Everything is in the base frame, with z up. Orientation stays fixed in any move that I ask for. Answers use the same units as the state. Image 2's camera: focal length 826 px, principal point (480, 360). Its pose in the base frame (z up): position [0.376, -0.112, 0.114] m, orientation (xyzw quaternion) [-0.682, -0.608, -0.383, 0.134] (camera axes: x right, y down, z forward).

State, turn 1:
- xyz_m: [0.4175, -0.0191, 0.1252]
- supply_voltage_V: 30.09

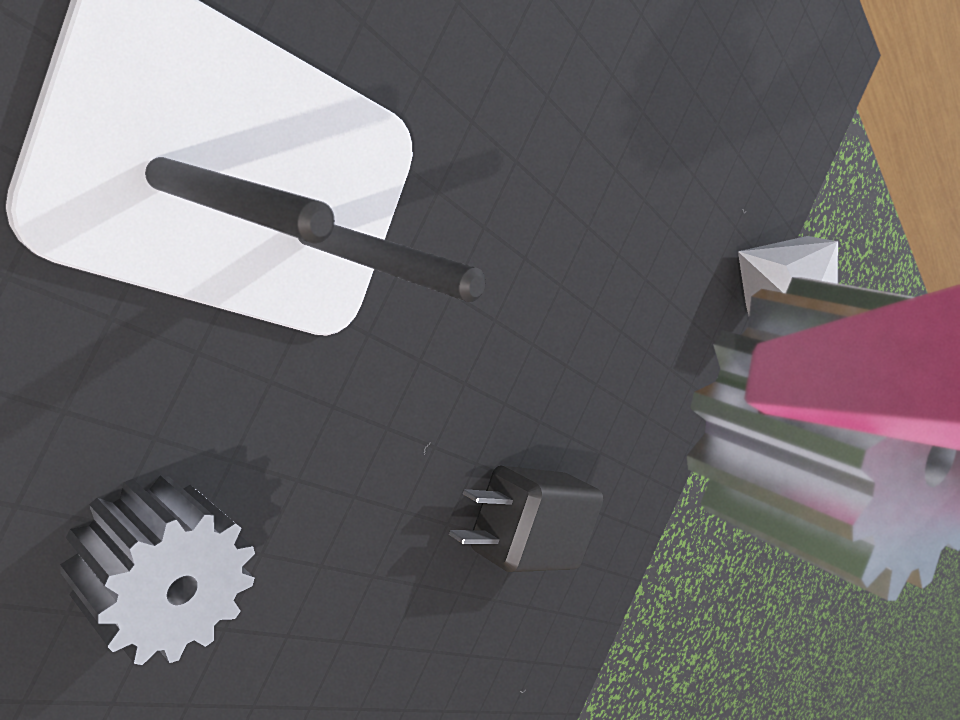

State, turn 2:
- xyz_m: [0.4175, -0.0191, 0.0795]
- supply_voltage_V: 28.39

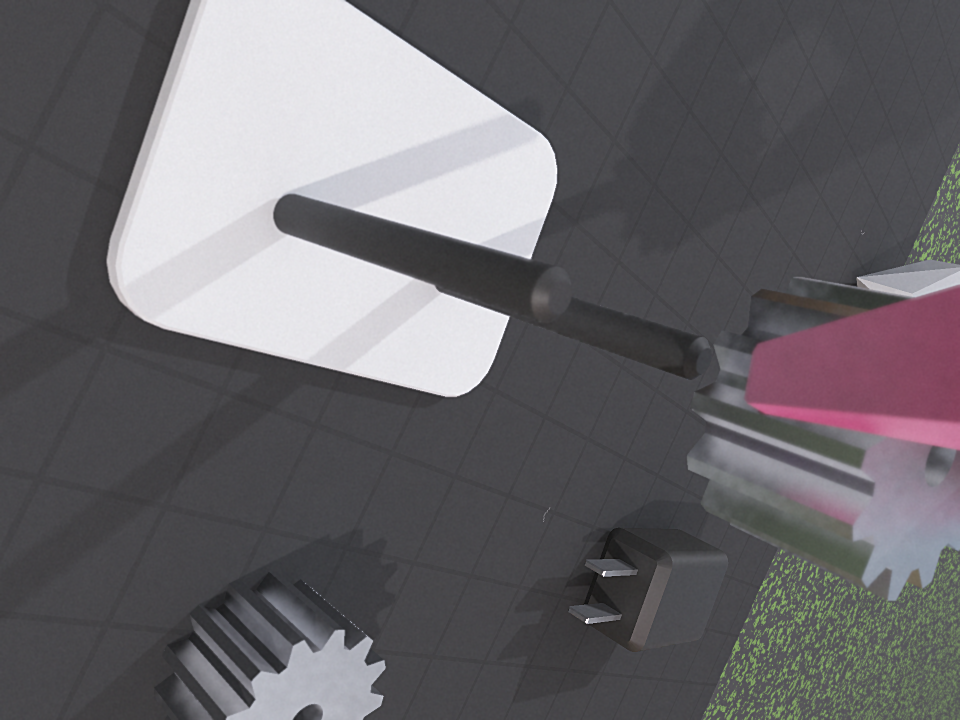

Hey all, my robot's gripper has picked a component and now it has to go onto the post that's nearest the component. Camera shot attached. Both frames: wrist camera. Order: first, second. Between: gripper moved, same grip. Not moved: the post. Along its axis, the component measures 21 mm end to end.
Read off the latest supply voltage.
28.39 V

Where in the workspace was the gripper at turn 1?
[0.4175, -0.0191, 0.1252]

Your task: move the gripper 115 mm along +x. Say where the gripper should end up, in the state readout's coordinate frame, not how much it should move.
[0.5325, -0.0191, 0.0795]

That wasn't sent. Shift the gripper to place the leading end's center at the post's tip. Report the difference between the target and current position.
[-0.0017, 0.0023, -0.0119]
